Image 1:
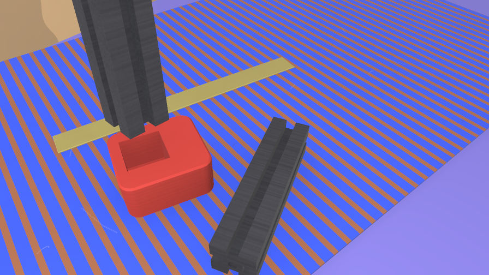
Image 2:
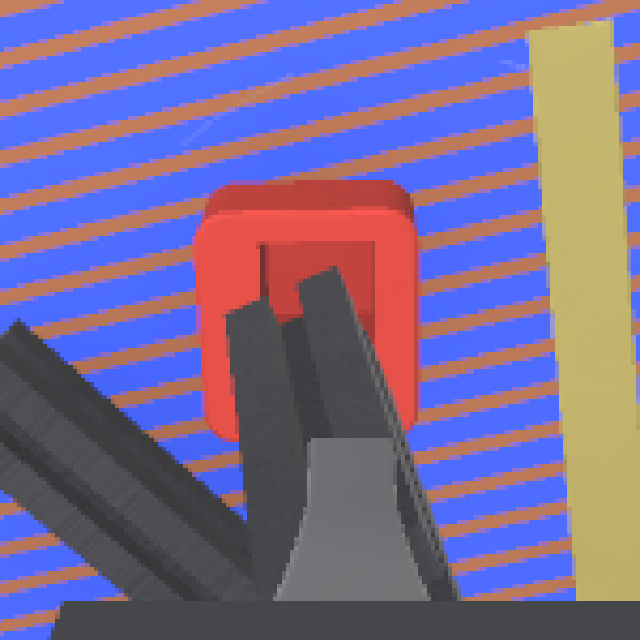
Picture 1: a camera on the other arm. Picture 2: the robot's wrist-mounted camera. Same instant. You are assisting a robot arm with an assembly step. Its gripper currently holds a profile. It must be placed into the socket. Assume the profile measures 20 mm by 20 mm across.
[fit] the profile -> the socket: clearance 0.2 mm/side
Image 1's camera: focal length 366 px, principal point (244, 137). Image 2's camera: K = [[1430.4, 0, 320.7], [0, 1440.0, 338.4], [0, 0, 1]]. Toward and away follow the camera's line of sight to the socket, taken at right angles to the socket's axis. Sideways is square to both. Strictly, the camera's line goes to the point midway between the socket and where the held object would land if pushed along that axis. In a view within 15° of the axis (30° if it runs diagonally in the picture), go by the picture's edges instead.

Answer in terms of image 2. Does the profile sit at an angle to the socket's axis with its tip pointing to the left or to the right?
Left
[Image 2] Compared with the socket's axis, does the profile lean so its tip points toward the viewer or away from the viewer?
Toward
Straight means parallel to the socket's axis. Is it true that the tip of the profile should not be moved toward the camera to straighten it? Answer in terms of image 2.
Yes
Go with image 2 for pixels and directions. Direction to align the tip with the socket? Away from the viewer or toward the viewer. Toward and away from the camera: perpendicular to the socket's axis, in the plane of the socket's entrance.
Toward
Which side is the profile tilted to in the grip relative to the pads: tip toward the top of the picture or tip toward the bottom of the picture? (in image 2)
Up
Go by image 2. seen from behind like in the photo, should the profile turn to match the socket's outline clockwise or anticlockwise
clockwise
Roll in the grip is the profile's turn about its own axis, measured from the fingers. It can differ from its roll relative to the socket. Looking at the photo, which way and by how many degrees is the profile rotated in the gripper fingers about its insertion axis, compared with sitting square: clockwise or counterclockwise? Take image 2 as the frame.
counterclockwise, 22°
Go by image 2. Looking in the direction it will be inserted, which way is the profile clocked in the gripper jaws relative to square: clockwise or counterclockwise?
Counterclockwise
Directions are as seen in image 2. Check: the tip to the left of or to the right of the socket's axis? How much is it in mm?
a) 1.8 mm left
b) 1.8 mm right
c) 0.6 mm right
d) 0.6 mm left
a
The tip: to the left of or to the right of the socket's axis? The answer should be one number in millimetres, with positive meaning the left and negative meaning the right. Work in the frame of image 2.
1.8
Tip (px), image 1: (137, 120)
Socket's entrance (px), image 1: (143, 149)
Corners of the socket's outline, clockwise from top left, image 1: (118, 142), (158, 130), (170, 157), (127, 171)
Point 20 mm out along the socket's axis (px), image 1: (135, 119)
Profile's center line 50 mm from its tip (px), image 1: (113, 6)
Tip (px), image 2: (304, 340)
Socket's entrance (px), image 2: (318, 296)
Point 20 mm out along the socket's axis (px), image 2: (316, 335)
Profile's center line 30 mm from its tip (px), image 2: (323, 421)
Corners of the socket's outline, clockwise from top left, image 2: (258, 242), (374, 240), (376, 349), (263, 351)
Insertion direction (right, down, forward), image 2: [0.02, -0.35, 0.94]
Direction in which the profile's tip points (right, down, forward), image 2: [-0.10, -0.39, 0.91]
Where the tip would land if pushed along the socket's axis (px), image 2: (307, 299)
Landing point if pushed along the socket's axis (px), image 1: (145, 152)
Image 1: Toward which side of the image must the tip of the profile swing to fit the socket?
Right
